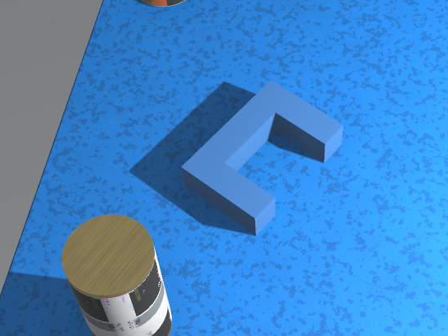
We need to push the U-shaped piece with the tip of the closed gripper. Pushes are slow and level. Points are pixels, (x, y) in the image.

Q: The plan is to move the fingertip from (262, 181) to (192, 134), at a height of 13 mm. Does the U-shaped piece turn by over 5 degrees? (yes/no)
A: yes

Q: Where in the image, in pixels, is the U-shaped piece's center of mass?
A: (256, 150)

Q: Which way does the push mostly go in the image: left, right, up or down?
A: left
